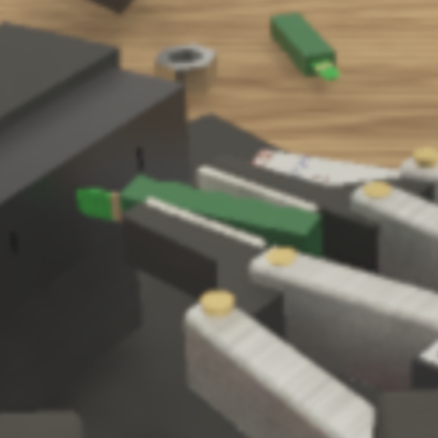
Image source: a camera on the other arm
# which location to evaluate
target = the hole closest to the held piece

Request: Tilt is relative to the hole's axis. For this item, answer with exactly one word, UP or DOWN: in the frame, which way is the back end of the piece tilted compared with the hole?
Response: UP
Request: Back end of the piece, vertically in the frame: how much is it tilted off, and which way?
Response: 5°, up
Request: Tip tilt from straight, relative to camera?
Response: 6° toward the camera.
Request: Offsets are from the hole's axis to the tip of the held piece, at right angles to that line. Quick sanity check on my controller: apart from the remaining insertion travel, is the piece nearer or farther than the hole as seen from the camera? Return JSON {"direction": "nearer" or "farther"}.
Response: {"direction": "nearer"}
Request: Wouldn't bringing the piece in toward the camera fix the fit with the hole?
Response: No
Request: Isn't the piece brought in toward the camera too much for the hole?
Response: Yes
